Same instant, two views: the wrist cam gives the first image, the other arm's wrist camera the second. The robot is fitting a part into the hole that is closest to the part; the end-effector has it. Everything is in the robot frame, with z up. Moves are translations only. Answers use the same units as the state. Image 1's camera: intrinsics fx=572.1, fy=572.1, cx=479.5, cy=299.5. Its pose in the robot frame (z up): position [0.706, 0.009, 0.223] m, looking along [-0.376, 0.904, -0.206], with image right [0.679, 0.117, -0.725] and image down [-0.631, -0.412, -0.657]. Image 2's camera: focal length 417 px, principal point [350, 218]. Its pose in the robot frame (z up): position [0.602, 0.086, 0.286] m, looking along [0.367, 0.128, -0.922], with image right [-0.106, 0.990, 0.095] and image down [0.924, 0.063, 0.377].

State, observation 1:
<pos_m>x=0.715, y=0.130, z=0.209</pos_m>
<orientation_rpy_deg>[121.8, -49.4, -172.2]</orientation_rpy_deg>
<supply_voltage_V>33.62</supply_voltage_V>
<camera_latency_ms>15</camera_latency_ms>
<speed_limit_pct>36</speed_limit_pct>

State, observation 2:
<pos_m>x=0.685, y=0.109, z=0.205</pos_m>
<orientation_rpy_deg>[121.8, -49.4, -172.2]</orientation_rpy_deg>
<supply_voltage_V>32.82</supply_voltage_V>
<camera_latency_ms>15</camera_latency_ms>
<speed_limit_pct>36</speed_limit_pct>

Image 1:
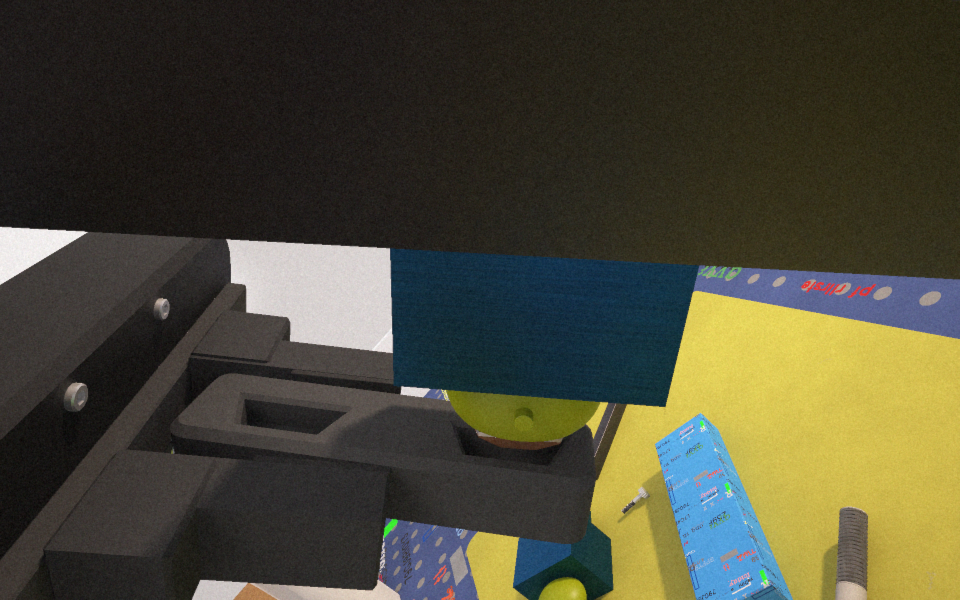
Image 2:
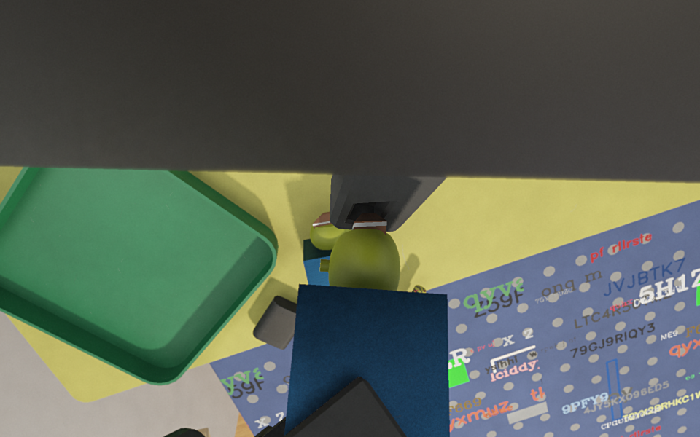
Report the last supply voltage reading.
32.82 V

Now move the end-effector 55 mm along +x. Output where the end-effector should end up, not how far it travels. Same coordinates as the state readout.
x=0.740, y=0.109, z=0.205
